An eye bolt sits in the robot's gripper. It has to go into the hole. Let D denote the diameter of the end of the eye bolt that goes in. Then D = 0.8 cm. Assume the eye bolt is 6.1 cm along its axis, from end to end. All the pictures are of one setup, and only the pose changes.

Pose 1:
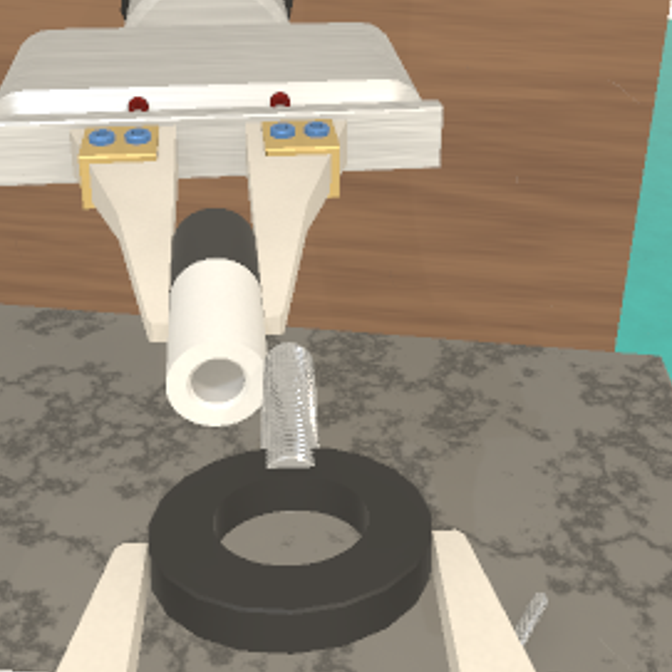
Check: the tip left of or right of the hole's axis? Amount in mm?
Right, 11.2 mm

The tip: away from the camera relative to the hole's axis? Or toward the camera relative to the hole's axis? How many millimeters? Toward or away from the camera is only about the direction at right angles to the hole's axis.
Toward, 2.9 mm
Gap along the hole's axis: 0.9 mm

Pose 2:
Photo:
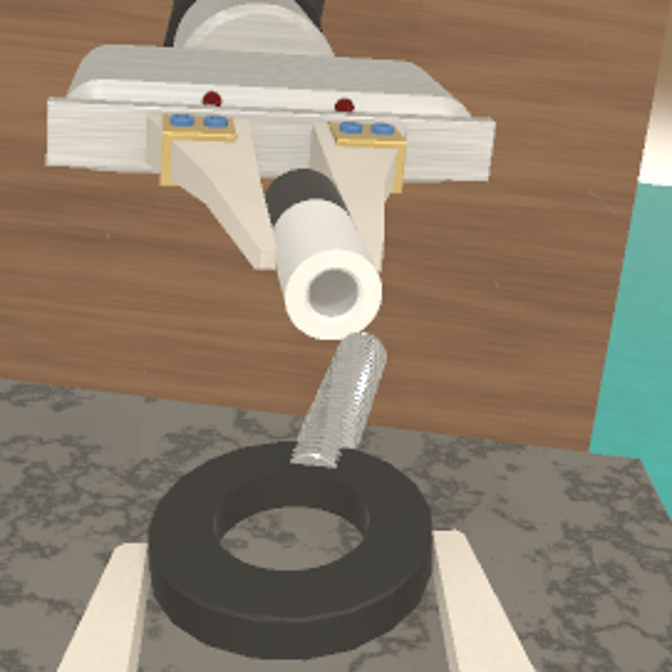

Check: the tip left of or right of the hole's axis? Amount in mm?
Right, 0.9 mm

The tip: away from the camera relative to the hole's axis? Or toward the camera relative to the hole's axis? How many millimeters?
Away, 4.8 mm
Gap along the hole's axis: 12.9 mm

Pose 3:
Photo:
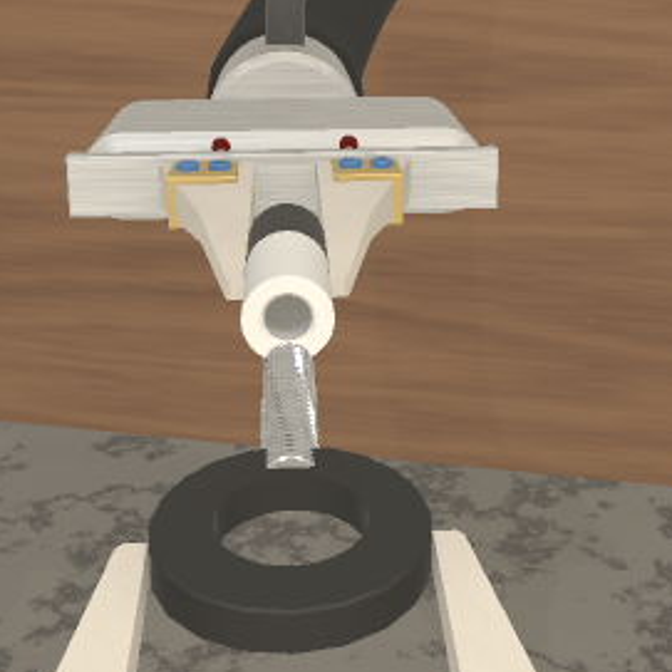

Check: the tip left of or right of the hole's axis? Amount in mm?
0.0 mm

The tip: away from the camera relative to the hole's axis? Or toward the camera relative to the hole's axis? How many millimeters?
0.0 mm
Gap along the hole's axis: 18.3 mm

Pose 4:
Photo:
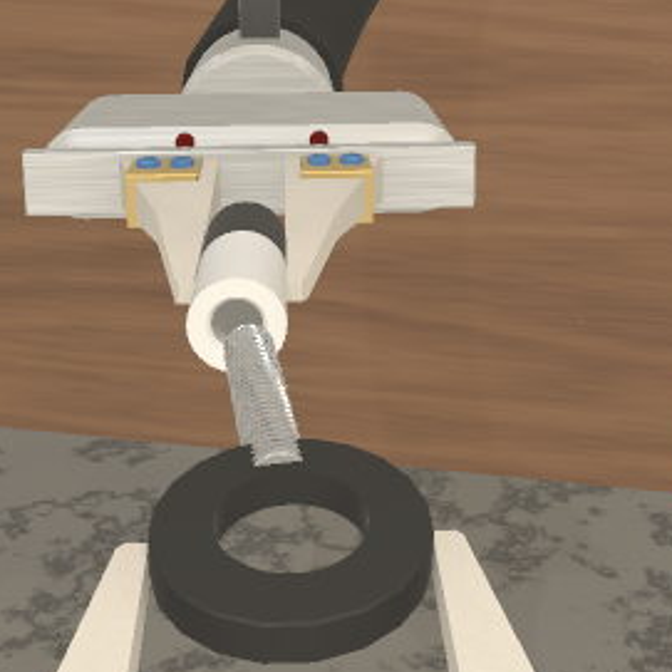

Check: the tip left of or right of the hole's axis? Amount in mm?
Right, 2.1 mm

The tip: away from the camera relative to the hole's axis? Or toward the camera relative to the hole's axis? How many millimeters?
Toward, 0.3 mm
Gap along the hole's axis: 8.1 mm

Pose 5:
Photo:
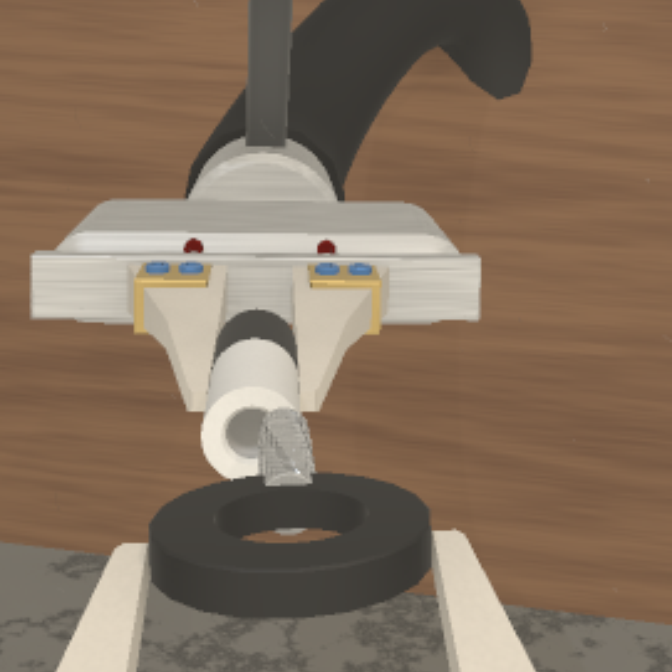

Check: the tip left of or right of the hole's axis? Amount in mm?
Right, 5.1 mm

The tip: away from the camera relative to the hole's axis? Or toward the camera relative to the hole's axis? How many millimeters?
Toward, 2.3 mm
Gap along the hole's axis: 4.3 mm

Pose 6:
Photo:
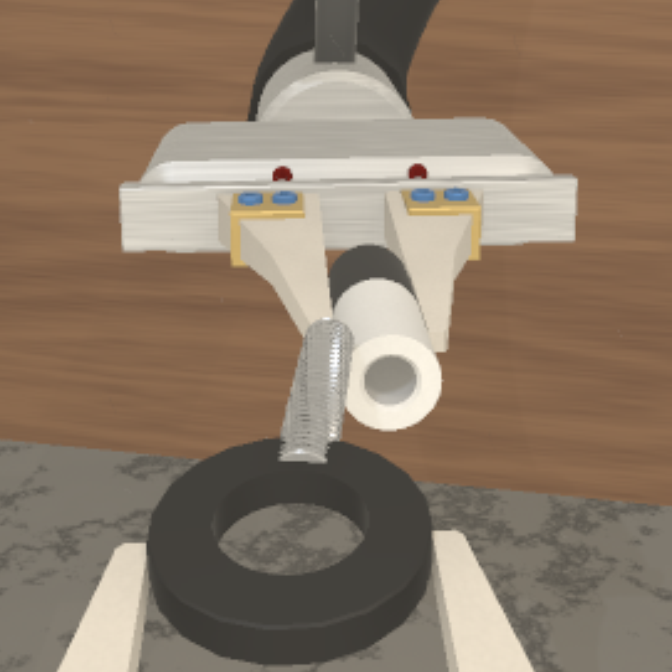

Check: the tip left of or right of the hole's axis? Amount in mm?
Left, 8.4 mm

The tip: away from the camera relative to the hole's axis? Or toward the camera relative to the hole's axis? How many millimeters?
Toward, 9.6 mm
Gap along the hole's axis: 0.8 mm

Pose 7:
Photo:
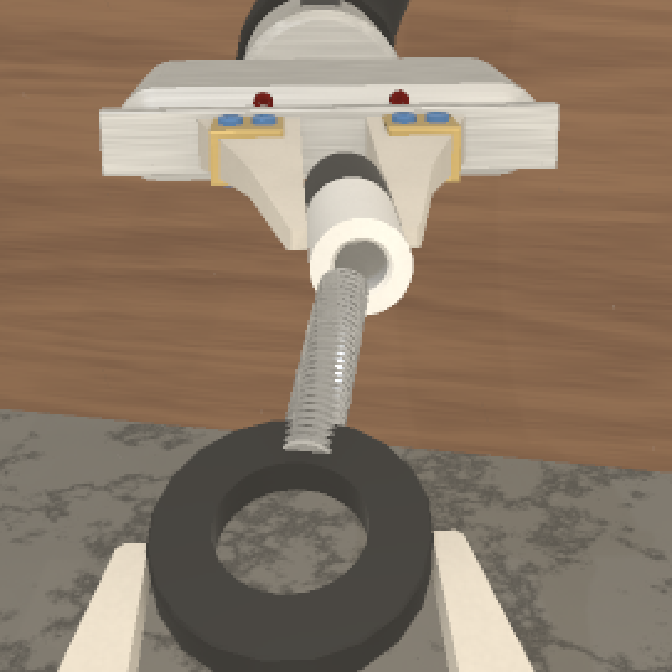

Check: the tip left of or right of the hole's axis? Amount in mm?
Left, 3.2 mm

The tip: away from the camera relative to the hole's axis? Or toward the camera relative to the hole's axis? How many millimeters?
Away, 0.1 mm
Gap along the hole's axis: 6.8 mm

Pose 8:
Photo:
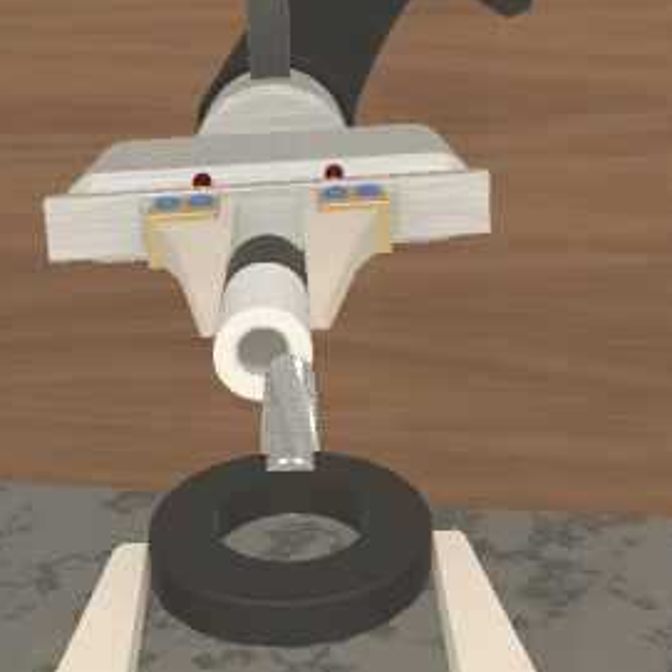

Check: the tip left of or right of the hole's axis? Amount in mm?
Right, 4.3 mm

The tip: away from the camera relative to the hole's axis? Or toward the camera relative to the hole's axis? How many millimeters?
Away, 0.5 mm
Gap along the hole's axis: 8.3 mm
